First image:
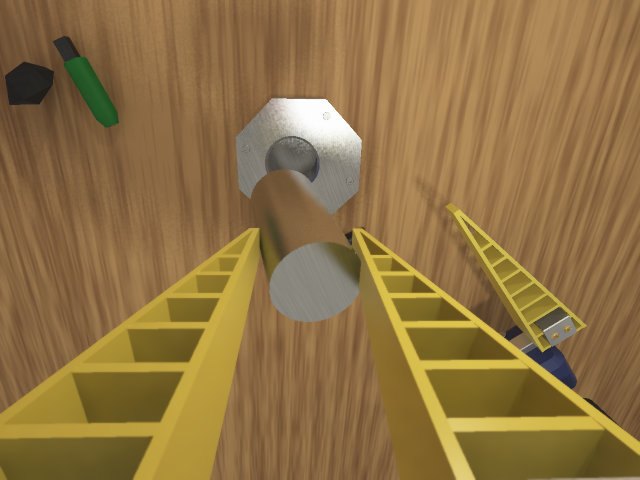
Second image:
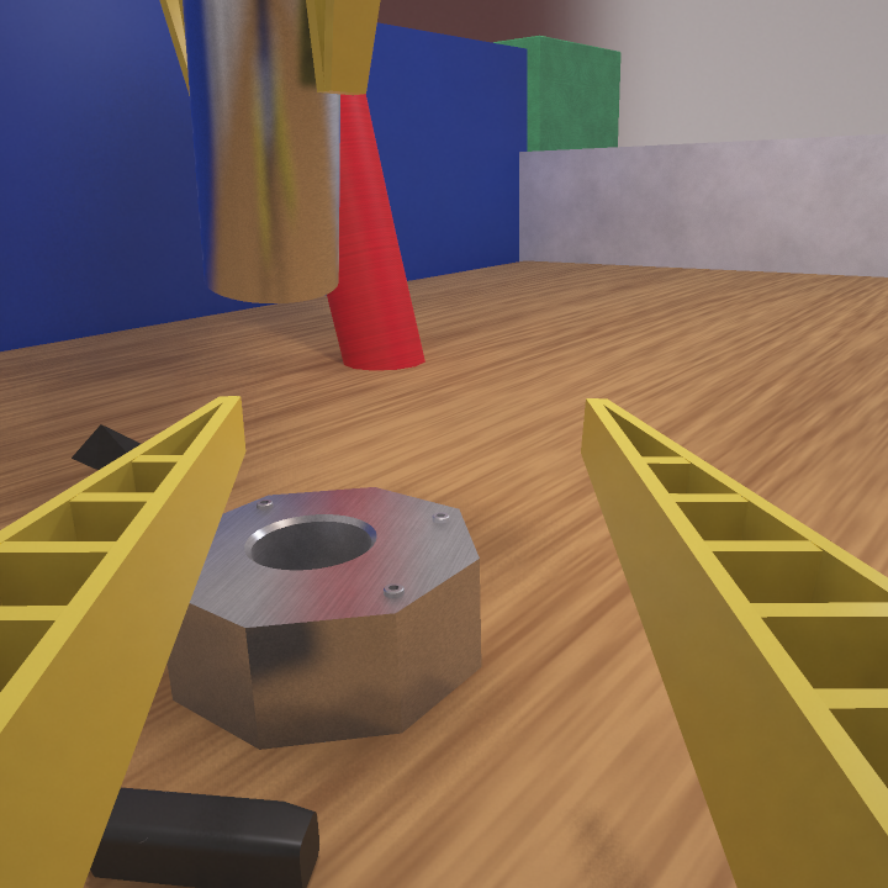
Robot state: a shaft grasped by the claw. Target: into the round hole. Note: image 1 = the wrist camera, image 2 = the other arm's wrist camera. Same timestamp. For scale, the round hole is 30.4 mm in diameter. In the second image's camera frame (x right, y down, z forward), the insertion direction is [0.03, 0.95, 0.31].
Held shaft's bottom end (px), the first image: [284, 201]
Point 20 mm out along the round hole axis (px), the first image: [291, 171]

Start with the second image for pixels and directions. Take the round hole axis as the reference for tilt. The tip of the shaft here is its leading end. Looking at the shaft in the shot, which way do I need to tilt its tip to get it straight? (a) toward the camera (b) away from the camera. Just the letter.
a

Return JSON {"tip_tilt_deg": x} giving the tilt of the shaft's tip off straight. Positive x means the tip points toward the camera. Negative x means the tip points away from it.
{"tip_tilt_deg": -14}
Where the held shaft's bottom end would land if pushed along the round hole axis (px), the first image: [290, 169]
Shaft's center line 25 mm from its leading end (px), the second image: [268, 165]
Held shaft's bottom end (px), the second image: [272, 279]

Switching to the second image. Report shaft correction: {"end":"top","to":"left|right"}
{"end":"top","to":"left"}
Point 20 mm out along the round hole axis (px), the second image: [304, 466]
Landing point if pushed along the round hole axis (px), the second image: [297, 543]
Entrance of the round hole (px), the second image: [311, 540]
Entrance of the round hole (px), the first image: [292, 164]

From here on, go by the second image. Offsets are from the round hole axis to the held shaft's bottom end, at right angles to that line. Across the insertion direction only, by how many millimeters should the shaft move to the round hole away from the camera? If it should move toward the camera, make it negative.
+1.2 mm

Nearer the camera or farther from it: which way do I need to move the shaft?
Farther from it.

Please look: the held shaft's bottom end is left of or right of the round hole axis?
Left

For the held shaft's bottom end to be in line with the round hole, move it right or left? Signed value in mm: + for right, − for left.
3.6
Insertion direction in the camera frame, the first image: [-0.03, -0.41, 0.91]

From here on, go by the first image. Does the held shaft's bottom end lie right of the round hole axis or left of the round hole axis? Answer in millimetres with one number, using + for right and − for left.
-1.5

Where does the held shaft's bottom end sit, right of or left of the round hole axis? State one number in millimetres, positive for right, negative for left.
-1.5
